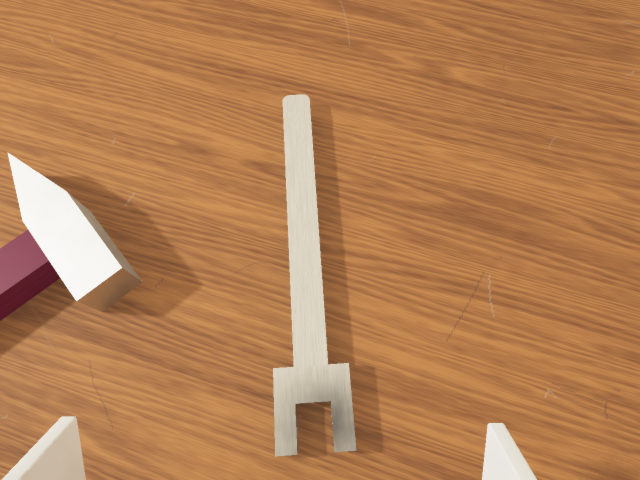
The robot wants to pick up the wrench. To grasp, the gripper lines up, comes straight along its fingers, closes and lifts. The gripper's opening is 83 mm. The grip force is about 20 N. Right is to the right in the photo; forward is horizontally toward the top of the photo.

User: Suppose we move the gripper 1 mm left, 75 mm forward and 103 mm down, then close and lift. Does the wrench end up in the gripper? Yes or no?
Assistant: Yes
